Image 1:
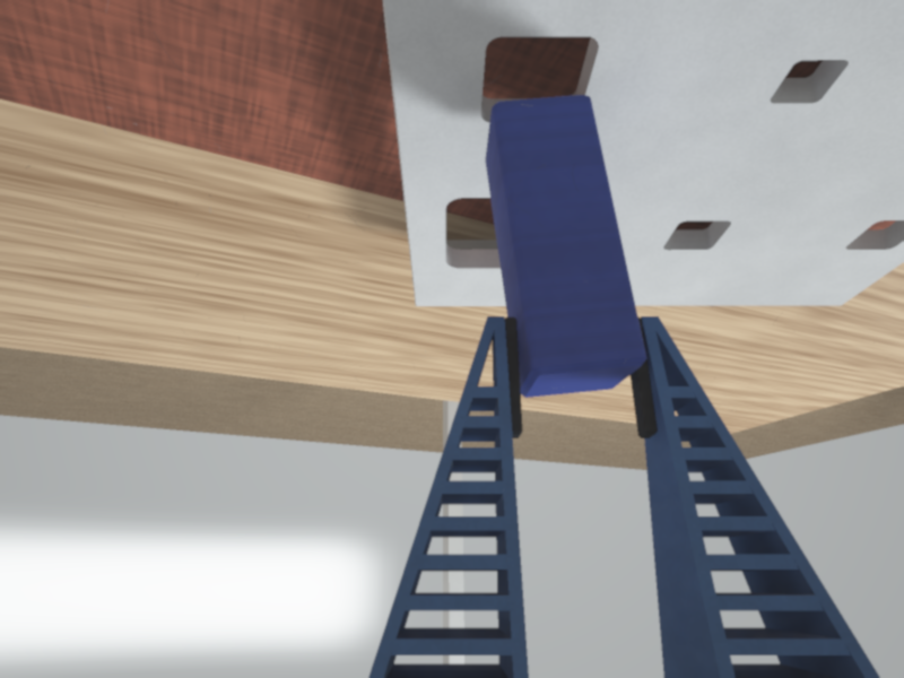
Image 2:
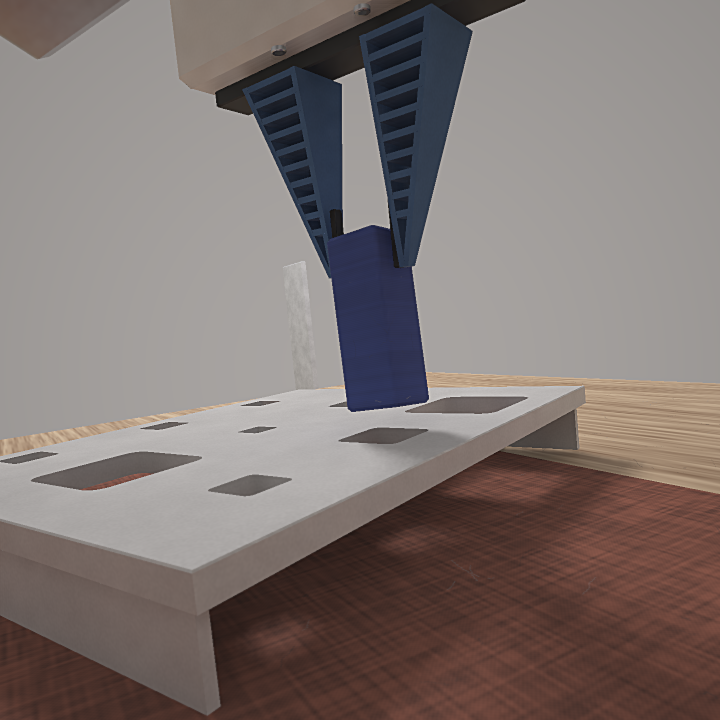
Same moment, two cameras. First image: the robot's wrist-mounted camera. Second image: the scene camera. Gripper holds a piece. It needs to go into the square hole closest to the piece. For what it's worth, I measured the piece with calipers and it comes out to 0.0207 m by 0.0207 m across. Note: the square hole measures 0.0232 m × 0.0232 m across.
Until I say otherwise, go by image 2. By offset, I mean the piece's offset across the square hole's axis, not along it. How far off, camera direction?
3.2 mm too far from the camera.

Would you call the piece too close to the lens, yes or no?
No

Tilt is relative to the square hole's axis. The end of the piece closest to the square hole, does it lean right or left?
It leans right.

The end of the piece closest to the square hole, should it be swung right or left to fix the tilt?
It should be swung left.

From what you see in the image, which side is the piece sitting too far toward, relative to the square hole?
The right

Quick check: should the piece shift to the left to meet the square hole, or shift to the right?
It should shift to the left.

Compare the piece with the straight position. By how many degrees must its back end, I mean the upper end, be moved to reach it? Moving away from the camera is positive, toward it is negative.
-7°
